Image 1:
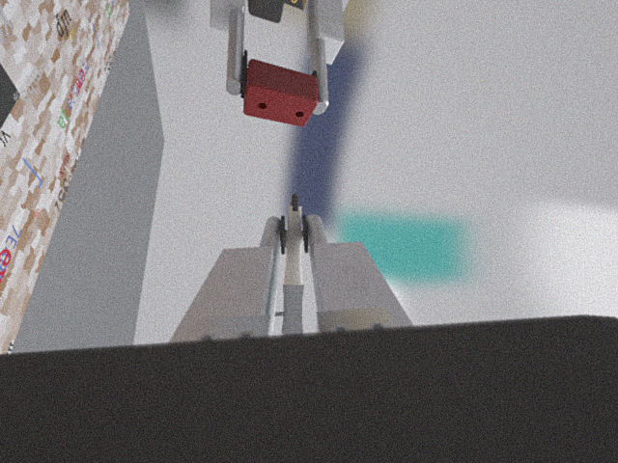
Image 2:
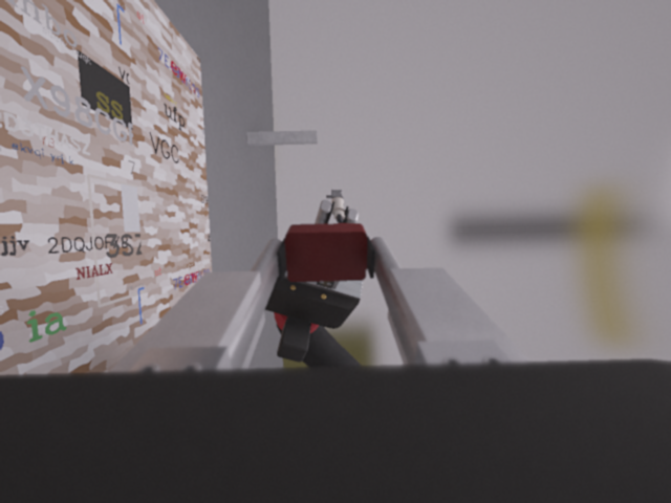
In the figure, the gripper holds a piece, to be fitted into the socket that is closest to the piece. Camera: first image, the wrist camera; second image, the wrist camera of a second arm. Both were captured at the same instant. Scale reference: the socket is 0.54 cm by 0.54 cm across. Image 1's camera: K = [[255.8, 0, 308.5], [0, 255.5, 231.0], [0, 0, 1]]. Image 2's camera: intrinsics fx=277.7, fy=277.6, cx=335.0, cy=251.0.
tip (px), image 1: (295, 194)
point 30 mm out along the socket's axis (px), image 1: (300, 158)
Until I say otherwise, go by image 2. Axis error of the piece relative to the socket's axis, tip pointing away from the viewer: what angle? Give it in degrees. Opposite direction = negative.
+5.7
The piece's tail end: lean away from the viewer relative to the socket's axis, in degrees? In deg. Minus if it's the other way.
-5.7
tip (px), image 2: (339, 221)
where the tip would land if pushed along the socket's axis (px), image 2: (343, 245)
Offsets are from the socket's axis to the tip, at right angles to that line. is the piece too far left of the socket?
yes
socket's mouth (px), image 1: (299, 114)
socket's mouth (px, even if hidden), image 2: (349, 244)
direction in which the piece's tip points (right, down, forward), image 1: [0.01, -0.99, 0.11]
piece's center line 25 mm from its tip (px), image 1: (294, 237)
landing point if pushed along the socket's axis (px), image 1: (293, 112)
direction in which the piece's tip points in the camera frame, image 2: [0.03, 0.45, -0.89]
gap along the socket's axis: 53 mm
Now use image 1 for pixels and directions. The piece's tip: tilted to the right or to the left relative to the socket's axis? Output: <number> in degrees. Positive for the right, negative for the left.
+2.0
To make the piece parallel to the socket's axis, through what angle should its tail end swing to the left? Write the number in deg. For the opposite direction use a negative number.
-2.0
